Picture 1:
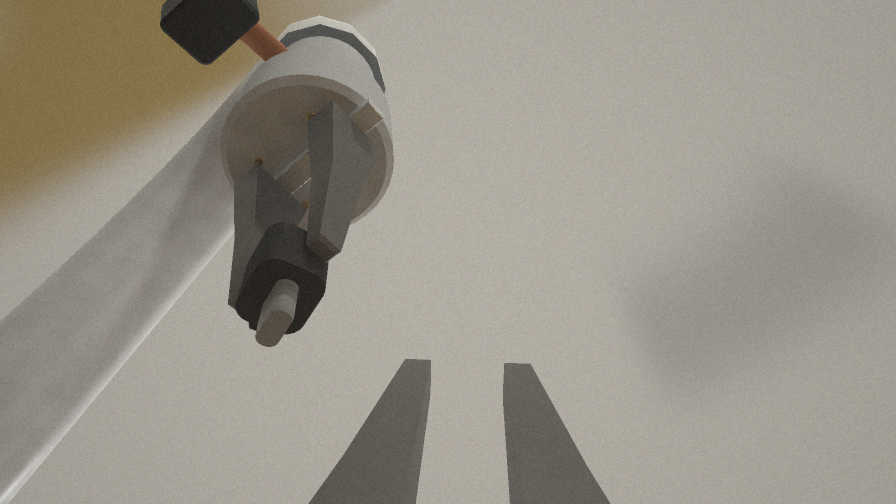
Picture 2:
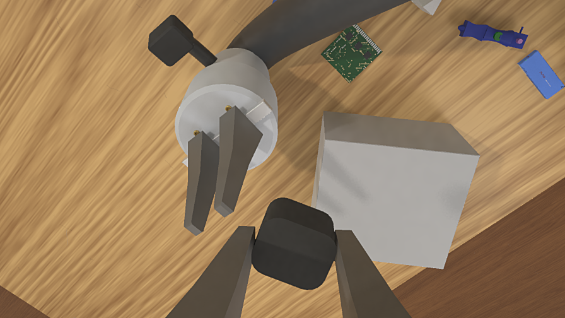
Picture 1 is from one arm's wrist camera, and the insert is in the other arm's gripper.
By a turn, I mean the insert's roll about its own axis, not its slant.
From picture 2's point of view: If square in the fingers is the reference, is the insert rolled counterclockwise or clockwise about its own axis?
clockwise
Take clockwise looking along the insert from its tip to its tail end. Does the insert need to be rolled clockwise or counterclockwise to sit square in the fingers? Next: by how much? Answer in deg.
19° clockwise
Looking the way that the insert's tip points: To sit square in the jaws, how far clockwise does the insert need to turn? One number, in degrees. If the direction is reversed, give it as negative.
-19
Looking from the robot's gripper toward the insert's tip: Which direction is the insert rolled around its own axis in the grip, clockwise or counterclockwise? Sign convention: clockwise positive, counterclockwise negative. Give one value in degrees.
19
